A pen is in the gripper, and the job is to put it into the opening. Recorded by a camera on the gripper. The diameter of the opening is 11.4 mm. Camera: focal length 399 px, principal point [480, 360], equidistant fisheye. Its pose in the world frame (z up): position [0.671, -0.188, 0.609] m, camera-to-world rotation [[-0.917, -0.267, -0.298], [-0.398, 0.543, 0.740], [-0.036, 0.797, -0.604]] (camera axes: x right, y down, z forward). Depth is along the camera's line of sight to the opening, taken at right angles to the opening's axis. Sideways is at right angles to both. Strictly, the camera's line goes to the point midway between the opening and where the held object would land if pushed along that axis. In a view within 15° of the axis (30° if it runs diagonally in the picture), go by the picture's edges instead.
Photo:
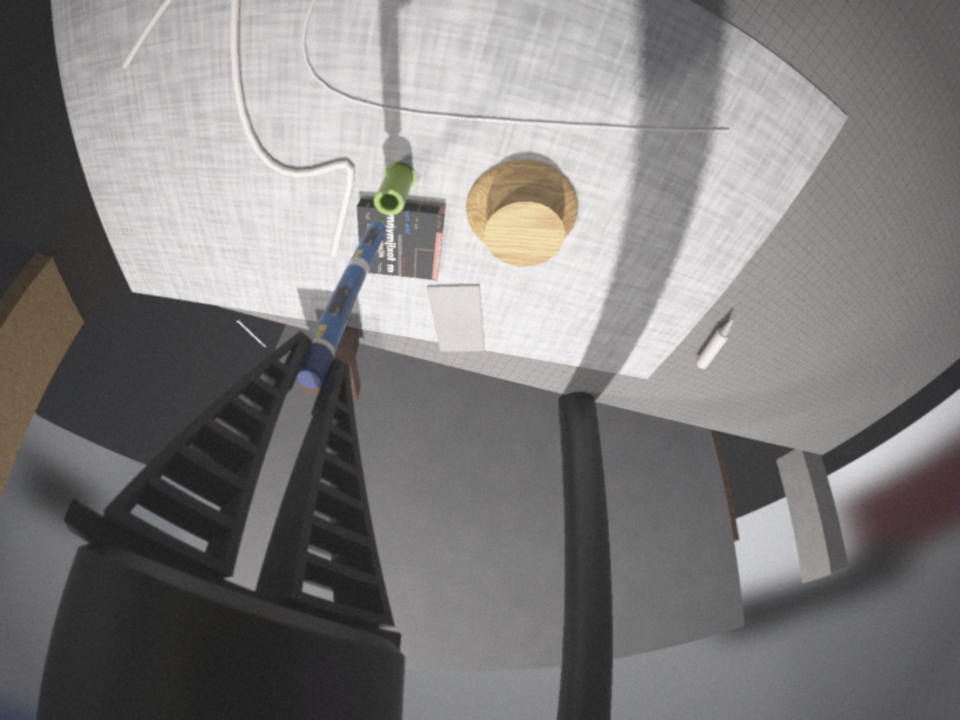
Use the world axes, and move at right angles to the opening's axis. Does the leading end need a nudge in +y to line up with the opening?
No

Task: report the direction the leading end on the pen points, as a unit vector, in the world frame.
[-0.03, 0.17, -0.99]

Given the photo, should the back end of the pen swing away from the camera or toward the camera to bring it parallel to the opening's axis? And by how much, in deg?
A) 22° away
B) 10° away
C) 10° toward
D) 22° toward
B

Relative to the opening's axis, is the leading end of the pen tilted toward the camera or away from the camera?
Away

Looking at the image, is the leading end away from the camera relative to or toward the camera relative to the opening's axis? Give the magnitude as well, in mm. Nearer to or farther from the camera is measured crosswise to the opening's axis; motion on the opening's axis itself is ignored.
Away, 5.2 mm

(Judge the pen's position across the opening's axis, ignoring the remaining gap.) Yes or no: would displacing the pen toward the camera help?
Yes

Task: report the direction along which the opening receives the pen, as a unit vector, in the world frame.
[0.00, 0.00, -1.00]

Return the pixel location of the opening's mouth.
[388, 202]

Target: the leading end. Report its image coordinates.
[382, 219]

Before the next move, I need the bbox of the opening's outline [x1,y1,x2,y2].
[379, 194, 398, 210]

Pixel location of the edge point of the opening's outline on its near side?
[391, 195]

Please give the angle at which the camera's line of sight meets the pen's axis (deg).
26°

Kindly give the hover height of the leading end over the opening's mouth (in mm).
11.3 mm

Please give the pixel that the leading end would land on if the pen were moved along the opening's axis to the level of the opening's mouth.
[386, 209]

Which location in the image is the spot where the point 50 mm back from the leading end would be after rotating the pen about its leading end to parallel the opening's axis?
[361, 273]
